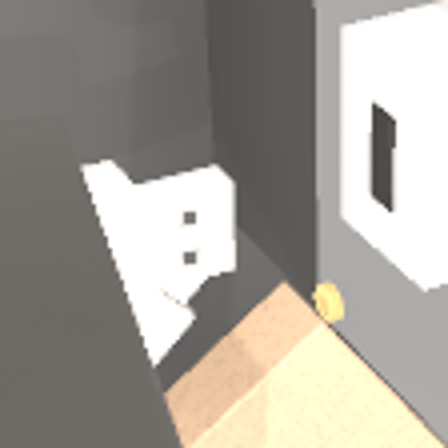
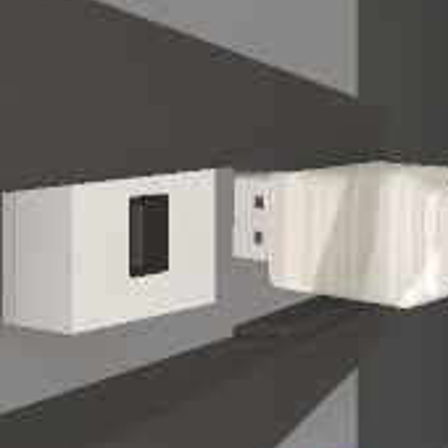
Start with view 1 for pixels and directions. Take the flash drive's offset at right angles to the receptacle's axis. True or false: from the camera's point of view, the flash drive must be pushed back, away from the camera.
False

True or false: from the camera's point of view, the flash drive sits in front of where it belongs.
False

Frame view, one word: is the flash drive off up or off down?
down

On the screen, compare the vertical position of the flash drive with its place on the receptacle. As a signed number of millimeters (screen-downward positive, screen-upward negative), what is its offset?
+2 mm

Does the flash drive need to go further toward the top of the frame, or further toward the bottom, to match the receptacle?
Further toward the top
